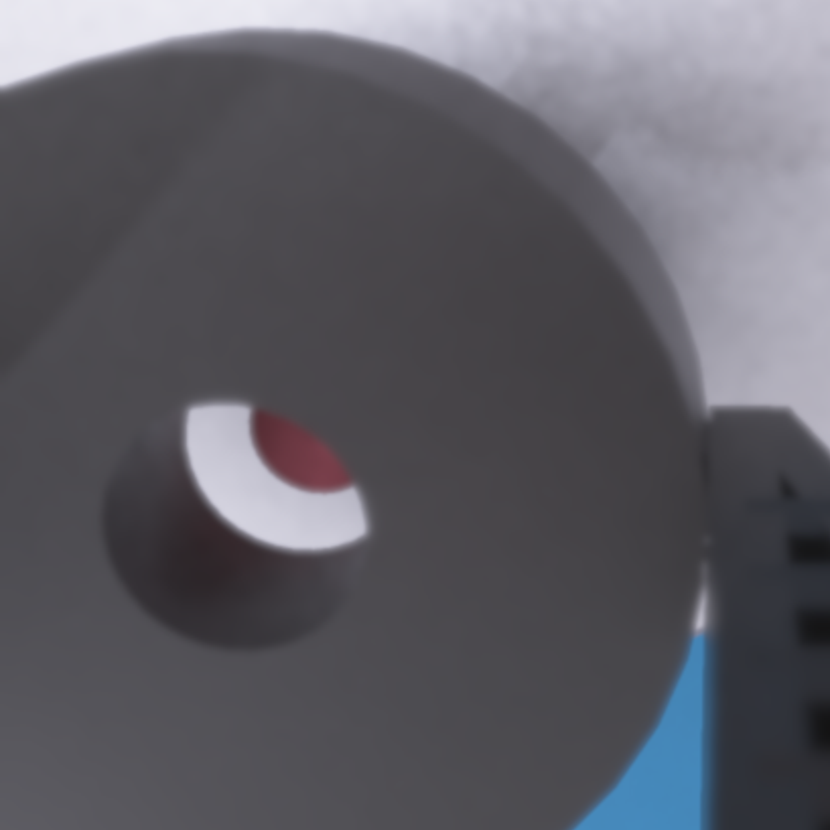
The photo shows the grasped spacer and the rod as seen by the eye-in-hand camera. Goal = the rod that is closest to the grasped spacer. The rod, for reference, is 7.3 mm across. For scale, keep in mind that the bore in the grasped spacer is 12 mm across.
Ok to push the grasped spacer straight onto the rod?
Yes. It's lined up and straight, so slide it straight on.
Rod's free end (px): x=318, y=429
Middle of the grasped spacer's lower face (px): x=300, y=443
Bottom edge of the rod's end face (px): x=322, y=493
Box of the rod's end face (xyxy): [249, 363, 386, 493]
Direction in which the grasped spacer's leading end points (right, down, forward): [-0.01, -0.28, 0.96]
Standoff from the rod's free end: 1.4 mm
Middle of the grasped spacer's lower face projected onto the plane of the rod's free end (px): x=306, y=435
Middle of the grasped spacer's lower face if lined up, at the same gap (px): x=312, y=436
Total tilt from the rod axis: 0°
